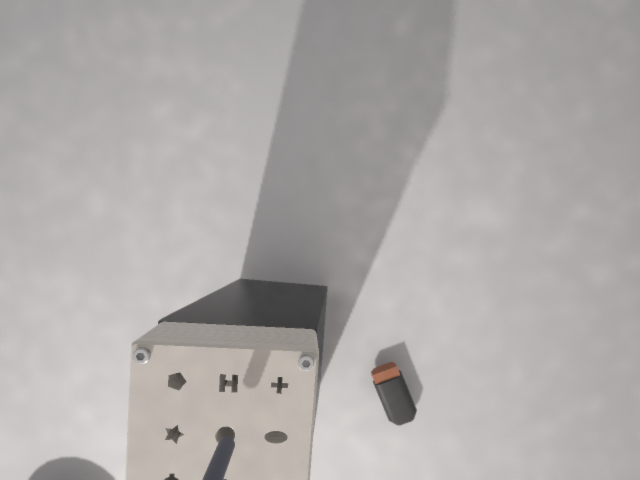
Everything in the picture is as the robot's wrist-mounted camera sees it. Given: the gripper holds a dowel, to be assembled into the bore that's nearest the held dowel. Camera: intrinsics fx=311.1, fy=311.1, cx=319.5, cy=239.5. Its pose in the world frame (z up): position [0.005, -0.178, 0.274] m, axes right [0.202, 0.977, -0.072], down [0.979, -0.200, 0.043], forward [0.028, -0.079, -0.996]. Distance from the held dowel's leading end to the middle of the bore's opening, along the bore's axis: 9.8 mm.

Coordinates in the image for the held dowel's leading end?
x=226, y=445
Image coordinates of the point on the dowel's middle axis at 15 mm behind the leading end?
x=215, y=474
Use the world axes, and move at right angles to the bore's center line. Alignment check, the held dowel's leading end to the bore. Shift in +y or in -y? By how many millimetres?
-y, 3.4 mm
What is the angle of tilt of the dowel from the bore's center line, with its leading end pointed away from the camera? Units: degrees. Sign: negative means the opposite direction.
1
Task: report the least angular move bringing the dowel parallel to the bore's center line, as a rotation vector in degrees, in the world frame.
[-1, 2, 0]
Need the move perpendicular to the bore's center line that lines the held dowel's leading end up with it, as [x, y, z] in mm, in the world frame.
[2.3, -3.4, 0.3]
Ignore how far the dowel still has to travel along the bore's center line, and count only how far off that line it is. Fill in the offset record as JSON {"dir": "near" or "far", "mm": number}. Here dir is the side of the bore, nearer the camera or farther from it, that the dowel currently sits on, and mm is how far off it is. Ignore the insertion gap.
{"dir": "near", "mm": 3.7}
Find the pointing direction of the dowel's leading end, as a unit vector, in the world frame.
[0.00, -0.10, -0.99]
